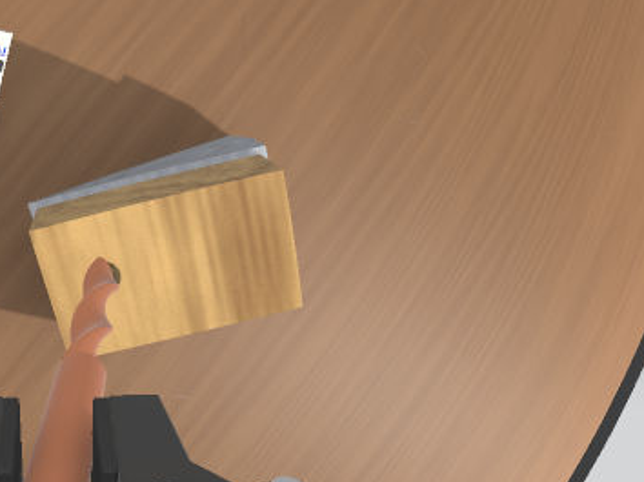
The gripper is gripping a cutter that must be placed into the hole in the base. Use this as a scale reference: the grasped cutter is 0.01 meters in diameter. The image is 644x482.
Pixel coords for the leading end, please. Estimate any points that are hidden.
[104, 272]

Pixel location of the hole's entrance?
[103, 277]

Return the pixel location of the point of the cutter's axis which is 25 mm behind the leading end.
[95, 309]

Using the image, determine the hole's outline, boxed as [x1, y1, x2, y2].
[87, 261, 120, 293]

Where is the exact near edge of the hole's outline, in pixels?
[103, 261]

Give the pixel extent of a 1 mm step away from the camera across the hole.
3.1

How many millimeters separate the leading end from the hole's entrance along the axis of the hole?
7.6 mm

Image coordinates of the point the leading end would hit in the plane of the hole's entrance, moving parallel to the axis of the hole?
[103, 263]

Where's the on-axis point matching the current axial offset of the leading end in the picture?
[104, 287]

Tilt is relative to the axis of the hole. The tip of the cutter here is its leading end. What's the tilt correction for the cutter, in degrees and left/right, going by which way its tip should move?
5° left

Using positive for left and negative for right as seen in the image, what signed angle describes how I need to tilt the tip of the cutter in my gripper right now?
5°

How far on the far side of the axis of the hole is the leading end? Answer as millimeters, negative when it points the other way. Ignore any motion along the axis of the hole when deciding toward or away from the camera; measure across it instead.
-4.5

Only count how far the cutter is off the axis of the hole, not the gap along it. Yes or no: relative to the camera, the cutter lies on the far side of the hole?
No

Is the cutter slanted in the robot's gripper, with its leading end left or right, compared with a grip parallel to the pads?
Right
